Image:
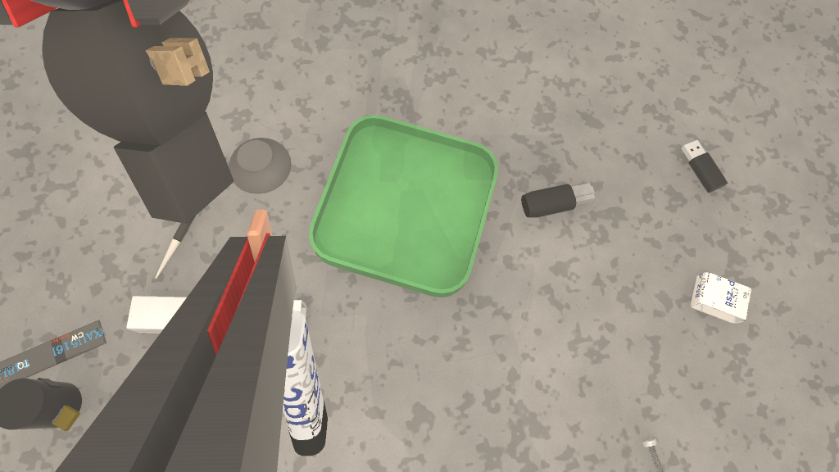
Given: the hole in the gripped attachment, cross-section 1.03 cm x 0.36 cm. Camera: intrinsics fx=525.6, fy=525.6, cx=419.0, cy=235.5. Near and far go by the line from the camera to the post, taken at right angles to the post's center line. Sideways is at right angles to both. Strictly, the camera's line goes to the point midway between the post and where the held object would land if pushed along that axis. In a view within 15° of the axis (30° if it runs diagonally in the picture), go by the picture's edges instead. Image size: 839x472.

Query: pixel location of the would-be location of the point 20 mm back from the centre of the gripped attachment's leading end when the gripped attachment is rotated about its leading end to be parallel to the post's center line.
(166, 116)

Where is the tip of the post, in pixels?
(256, 219)

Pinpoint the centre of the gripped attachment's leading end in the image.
(194, 199)

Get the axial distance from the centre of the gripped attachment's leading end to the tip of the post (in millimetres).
6.0

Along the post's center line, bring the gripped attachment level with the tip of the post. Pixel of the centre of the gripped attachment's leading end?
(201, 220)

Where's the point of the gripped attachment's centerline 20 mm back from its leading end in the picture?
(156, 117)

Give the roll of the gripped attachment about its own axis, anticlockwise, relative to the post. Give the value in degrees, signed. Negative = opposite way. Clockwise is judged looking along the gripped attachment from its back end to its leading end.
-25

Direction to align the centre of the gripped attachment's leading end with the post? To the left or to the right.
right

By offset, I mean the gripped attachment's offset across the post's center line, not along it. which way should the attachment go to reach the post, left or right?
right

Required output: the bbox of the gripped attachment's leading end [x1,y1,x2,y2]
[150, 176, 235, 224]

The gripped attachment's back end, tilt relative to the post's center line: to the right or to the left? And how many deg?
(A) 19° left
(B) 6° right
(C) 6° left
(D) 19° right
C

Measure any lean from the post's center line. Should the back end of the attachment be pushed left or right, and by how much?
Right, 6°

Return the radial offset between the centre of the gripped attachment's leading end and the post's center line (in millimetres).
12.6
